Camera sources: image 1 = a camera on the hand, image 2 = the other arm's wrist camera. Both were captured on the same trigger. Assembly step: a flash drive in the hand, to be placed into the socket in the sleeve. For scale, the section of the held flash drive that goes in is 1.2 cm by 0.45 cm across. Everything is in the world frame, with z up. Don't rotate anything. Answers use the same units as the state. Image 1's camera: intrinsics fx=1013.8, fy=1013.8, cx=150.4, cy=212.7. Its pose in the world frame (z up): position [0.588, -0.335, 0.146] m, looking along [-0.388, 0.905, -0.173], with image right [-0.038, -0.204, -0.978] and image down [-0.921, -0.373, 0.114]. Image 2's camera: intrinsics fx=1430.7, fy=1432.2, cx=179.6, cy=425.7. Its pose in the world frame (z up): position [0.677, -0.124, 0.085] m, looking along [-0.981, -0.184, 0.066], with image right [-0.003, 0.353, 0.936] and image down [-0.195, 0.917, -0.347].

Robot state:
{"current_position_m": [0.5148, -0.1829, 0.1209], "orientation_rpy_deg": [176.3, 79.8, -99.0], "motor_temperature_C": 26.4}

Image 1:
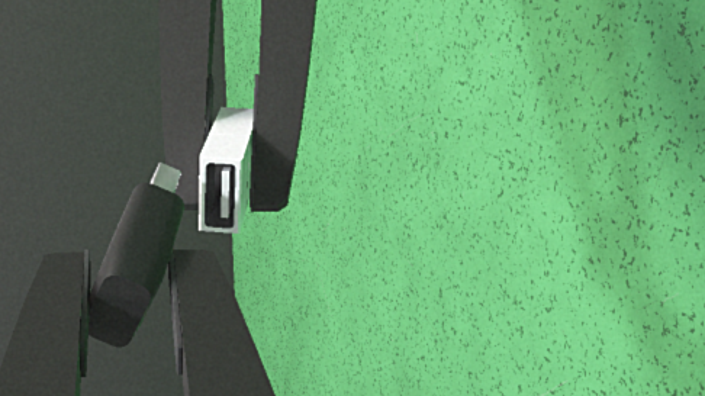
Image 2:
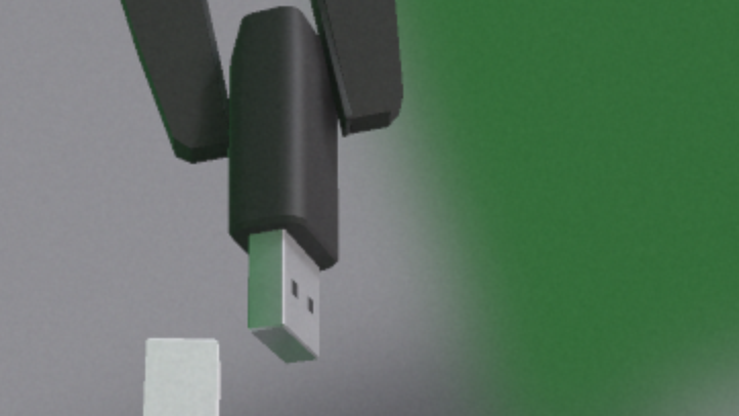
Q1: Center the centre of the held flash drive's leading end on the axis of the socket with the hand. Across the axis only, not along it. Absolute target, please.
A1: [0.5138, -0.1873, 0.1103]
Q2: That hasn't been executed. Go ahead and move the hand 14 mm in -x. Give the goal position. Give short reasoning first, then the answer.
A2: Now at [0.5148, -0.1829, 0.1209]
Move by [-0.0140, 0.0000, 0.0000]
x: 0.5148 - 0.0140 = 0.5008
y: -0.1829 + 0.0000 = -0.1829
z: 0.1209 + 0.0000 = 0.1209
Answer: [0.5008, -0.1829, 0.1209]
